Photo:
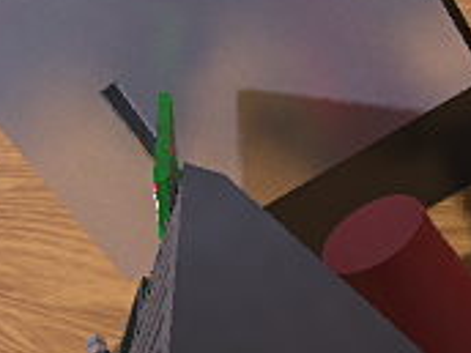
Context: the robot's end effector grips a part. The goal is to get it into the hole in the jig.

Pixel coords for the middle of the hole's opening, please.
(149, 142)
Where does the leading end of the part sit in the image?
(170, 156)
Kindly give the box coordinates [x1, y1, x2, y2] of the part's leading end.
[158, 91, 182, 217]
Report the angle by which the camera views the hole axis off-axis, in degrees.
25.1°
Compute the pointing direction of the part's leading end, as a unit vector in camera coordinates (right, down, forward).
[0.01, -0.47, 0.88]
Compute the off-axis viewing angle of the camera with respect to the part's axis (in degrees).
25.7°
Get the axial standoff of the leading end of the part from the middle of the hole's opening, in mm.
5.7 mm
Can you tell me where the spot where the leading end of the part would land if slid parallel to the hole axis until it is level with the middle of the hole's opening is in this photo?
(171, 142)
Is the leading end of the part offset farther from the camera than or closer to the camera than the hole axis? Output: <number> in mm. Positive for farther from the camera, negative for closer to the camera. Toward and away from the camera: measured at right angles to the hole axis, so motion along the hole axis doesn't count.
-0.3
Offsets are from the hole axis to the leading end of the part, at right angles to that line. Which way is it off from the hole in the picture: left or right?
Right
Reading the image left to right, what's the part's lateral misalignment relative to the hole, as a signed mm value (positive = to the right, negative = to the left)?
+3.9 mm
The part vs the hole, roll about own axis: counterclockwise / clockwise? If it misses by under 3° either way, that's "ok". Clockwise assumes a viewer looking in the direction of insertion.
Clockwise
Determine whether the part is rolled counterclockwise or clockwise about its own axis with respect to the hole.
Clockwise
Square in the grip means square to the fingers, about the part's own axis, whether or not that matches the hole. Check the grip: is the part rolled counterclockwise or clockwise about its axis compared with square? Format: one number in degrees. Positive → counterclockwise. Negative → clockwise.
+22.8
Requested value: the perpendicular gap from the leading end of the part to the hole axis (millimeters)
3.9 mm
